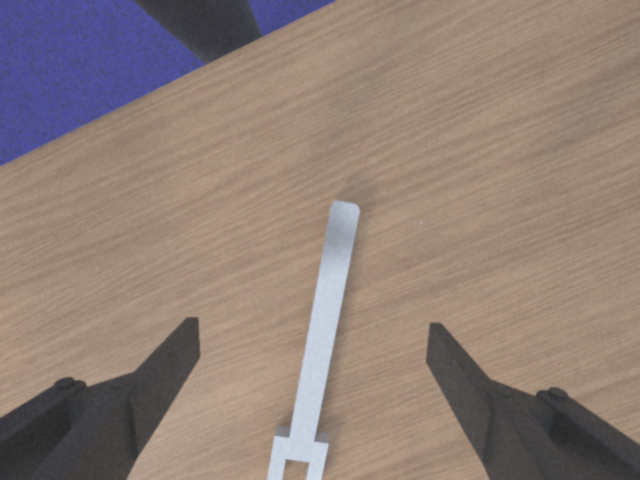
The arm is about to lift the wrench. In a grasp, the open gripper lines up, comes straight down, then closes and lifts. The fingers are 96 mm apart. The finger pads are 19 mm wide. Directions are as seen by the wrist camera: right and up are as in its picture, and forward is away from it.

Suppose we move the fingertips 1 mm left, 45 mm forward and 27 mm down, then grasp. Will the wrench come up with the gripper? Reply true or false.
true
